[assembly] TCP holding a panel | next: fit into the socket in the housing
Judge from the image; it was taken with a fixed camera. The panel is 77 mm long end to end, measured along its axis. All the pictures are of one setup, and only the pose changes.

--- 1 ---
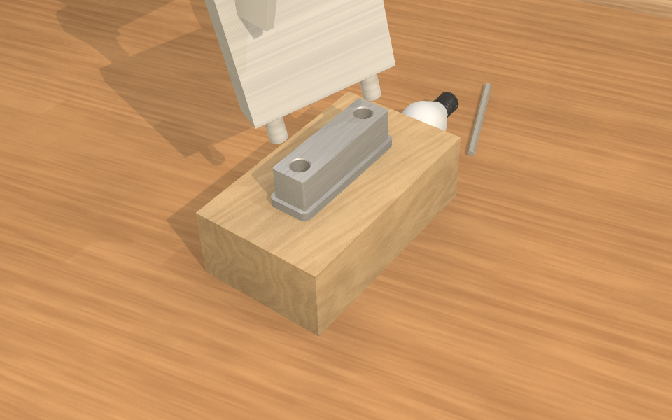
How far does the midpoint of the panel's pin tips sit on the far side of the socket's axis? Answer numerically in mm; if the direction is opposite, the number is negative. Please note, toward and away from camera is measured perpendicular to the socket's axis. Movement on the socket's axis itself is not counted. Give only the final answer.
2.3
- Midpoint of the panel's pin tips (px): [326, 117]
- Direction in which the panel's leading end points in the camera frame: [0.20, 0.75, 0.64]

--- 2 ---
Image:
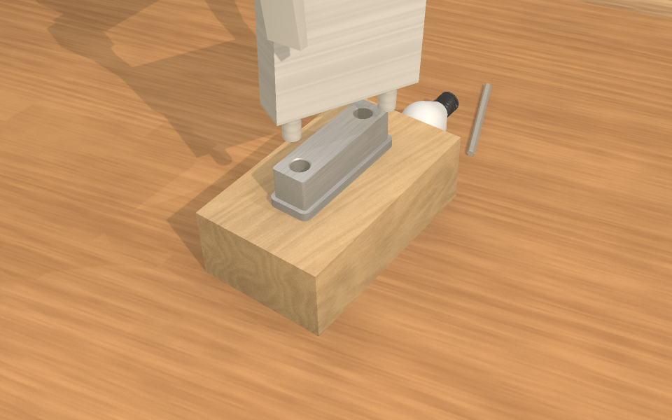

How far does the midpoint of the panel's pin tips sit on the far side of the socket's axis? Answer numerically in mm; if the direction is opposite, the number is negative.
-2.7
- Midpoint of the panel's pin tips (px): [340, 121]
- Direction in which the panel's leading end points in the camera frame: [-0.02, 0.72, 0.69]

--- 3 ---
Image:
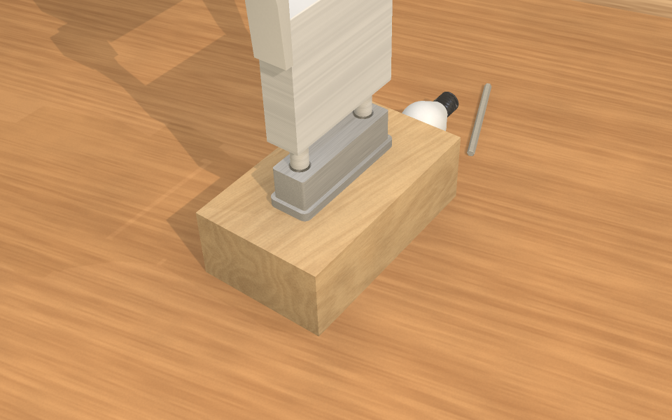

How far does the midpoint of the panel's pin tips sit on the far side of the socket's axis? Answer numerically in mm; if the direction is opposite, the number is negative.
0.0

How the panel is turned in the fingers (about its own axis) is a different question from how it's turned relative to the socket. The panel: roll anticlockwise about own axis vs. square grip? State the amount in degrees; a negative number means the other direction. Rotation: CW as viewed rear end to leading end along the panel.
0.0
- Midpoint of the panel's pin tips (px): [332, 137]
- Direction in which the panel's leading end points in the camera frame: [0.02, 0.74, 0.67]

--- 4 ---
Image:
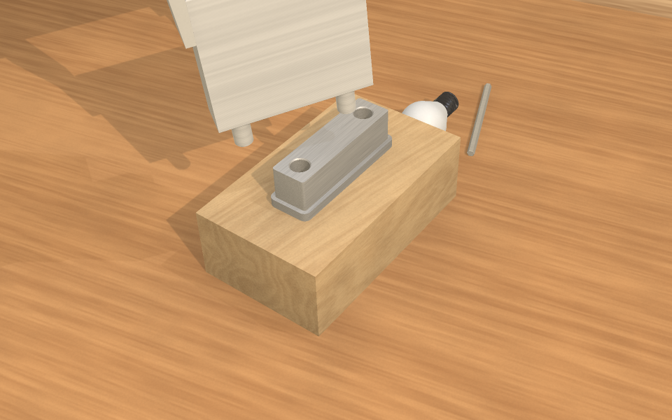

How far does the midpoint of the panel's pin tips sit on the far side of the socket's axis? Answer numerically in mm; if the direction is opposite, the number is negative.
-7.9
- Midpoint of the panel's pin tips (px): [296, 124]
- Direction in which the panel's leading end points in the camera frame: [0.10, 0.69, 0.72]

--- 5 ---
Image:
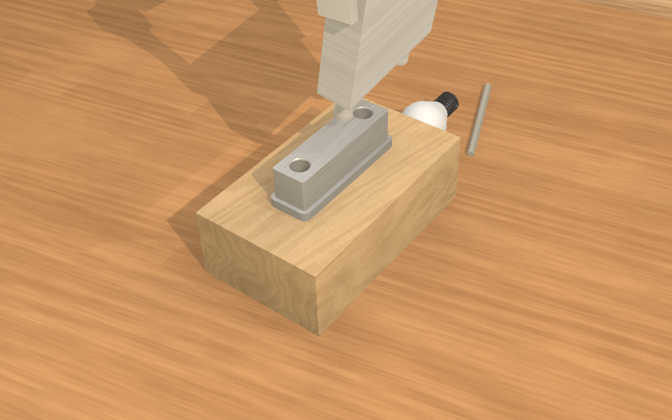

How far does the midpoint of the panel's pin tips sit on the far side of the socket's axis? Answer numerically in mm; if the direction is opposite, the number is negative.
20.1
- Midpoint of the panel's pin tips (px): [371, 86]
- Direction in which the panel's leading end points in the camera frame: [-0.10, 0.63, 0.77]

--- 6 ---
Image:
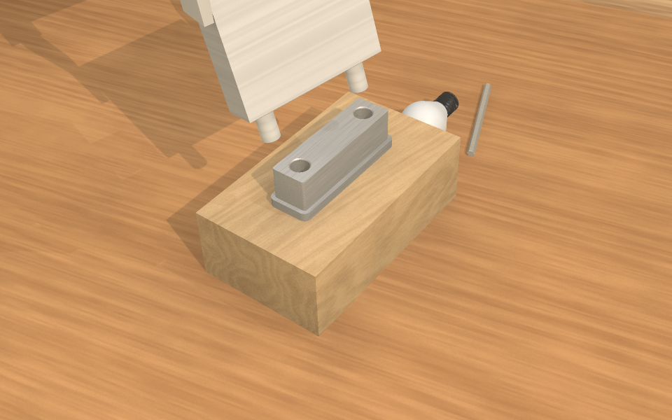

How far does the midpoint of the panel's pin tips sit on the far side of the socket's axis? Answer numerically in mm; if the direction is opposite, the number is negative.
-8.3
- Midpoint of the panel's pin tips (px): [316, 113]
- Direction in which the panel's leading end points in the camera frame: [0.24, 0.81, 0.54]

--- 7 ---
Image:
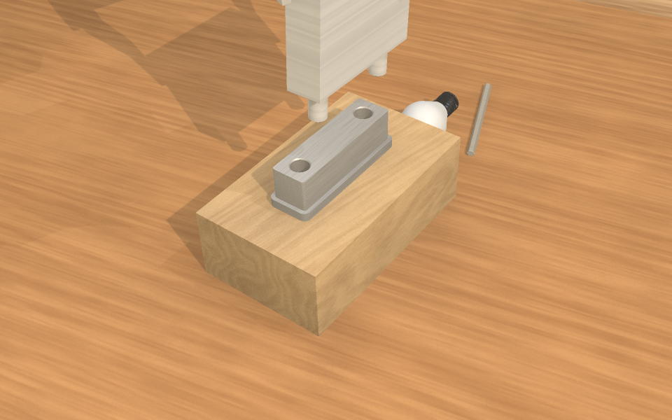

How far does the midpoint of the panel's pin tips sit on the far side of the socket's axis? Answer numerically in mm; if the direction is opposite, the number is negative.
8.3
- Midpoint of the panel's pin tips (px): [348, 94]
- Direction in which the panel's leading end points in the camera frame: [-0.02, 0.78, 0.63]

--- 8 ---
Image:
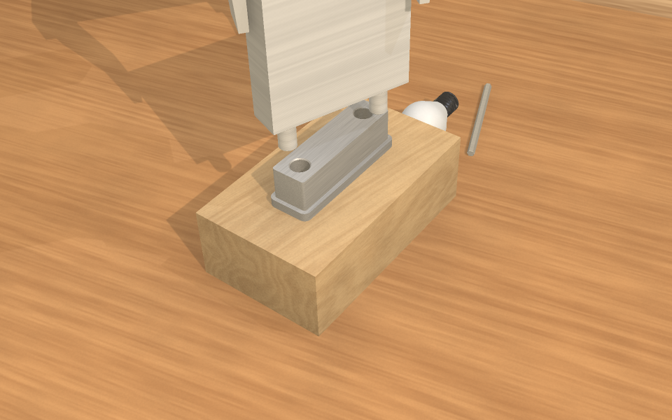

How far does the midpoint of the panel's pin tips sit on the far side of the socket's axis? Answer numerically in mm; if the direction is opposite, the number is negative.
-3.0
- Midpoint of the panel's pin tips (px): [334, 127]
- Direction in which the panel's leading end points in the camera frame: [0.02, 0.74, 0.67]
